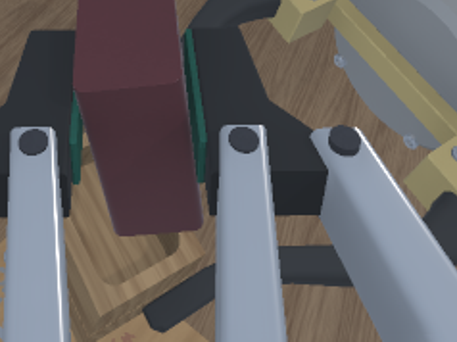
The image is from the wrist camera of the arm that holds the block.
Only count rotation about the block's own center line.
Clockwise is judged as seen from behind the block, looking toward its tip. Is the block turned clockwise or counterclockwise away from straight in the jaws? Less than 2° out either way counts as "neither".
neither
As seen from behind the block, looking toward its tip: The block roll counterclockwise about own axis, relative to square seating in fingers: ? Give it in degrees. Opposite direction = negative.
0
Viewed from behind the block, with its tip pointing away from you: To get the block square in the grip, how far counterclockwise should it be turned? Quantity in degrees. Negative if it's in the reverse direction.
0
